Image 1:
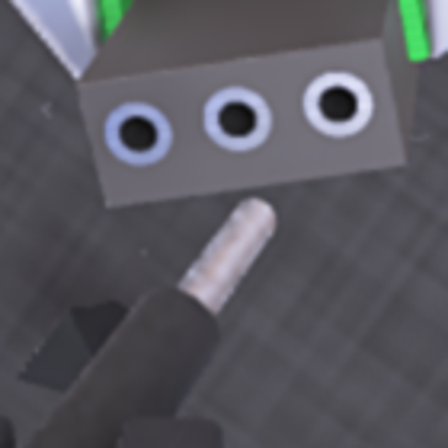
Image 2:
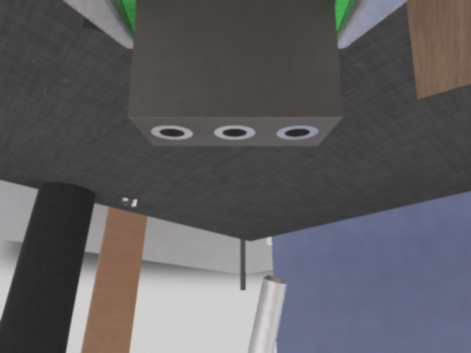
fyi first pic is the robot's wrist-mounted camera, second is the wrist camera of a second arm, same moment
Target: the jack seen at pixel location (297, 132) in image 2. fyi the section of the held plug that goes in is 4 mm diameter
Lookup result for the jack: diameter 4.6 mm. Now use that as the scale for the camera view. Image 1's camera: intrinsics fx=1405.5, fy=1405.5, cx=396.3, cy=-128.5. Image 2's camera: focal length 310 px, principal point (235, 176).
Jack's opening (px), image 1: (338, 104)
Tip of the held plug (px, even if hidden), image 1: (258, 214)
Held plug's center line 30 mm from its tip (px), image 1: (108, 423)
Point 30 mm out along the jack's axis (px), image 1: (303, 241)
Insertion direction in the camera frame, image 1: [0.06, -0.26, 0.96]
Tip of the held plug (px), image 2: (275, 277)
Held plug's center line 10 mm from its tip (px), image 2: (262, 340)
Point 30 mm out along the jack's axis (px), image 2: (304, 304)
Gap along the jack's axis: 25.6 mm
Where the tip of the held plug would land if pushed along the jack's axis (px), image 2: (272, 130)
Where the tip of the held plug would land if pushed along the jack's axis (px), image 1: (294, 102)
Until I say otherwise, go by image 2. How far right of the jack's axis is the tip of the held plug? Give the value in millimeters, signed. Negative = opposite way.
-4.5
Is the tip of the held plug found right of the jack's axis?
No
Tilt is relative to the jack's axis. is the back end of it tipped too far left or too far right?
left
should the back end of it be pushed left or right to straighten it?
right
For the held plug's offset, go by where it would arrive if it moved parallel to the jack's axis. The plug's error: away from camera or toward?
Toward the camera.
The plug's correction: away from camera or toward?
Away from the camera.
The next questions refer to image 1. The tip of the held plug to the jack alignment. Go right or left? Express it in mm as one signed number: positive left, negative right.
-4.7
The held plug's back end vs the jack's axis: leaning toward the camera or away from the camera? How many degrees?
Away, 7°
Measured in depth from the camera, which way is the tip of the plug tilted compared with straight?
Toward the camera
